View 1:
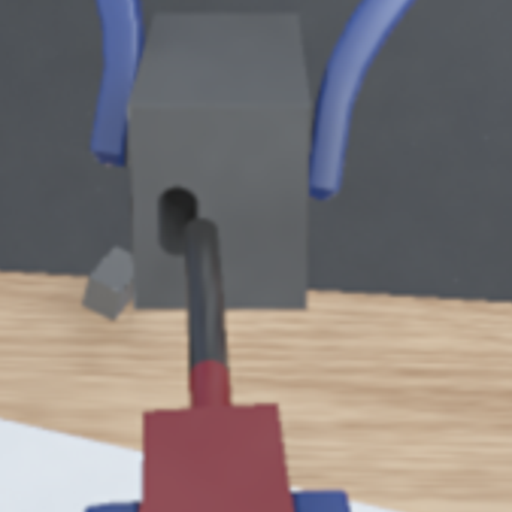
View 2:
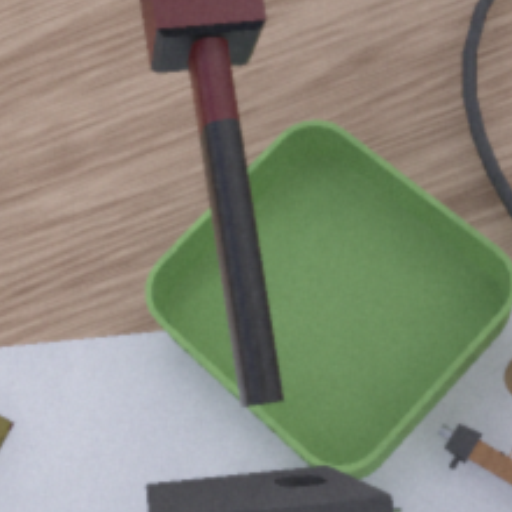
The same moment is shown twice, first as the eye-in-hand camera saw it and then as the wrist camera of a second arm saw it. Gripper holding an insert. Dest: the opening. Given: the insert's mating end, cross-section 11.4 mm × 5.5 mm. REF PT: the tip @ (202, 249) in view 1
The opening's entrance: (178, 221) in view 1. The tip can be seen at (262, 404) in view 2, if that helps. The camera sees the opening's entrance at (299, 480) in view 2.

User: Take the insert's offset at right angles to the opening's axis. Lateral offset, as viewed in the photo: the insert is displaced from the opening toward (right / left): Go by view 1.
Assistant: Right
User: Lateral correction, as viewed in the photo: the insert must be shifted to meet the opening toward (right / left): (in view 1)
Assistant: Left
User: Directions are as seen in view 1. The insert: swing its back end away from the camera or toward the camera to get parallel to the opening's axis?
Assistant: toward
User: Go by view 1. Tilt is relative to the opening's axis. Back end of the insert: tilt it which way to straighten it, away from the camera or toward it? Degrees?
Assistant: Toward the camera, 2°
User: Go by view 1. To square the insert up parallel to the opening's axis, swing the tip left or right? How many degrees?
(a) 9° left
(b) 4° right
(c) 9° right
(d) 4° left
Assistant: b
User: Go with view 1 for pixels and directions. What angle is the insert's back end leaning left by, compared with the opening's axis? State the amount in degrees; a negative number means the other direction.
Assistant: -4
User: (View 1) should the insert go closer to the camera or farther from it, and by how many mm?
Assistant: farther from the camera, 0.9 mm
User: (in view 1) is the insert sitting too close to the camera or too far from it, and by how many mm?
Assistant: too close to the camera, 0.9 mm
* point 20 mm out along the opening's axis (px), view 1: (170, 274)
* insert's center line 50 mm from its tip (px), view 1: (212, 440)
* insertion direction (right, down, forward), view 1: [0.02, -0.32, 0.95]
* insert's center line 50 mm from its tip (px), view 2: (210, 73)
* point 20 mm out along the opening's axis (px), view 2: (287, 344)
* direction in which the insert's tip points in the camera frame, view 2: [0.15, 0.98, -0.08]
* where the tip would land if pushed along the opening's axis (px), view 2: (269, 484)
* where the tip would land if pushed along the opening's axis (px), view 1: (204, 220)
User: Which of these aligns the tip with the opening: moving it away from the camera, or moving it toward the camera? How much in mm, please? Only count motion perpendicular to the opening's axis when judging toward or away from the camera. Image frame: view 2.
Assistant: away, 1.0 mm
